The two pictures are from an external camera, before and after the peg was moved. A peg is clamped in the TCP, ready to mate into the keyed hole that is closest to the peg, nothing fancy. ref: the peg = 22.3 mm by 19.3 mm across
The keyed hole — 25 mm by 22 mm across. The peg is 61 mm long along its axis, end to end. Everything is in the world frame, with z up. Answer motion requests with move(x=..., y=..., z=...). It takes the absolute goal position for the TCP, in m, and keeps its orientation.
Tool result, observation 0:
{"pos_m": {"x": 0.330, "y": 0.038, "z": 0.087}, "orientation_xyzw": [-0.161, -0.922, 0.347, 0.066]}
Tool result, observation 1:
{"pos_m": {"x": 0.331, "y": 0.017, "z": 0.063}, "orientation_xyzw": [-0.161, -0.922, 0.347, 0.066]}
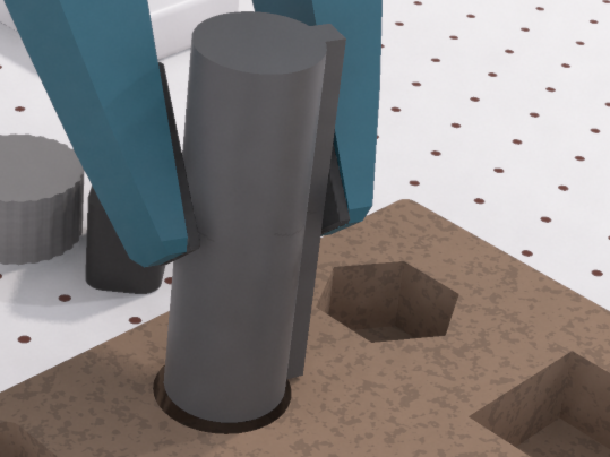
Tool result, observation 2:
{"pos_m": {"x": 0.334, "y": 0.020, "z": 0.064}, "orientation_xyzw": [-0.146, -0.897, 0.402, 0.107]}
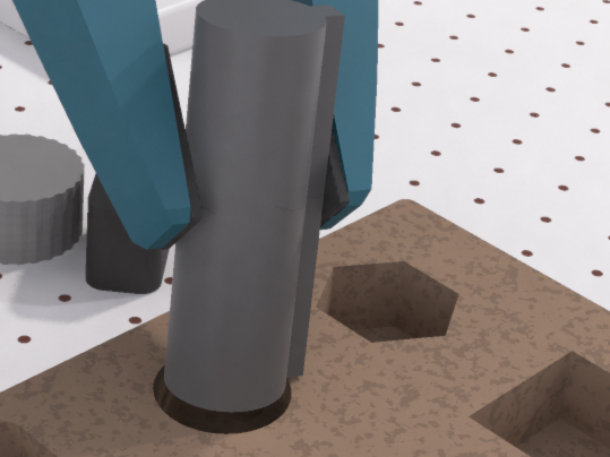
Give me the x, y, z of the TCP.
{"x": 0.334, "y": 0.020, "z": 0.064}
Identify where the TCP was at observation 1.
{"x": 0.331, "y": 0.017, "z": 0.063}
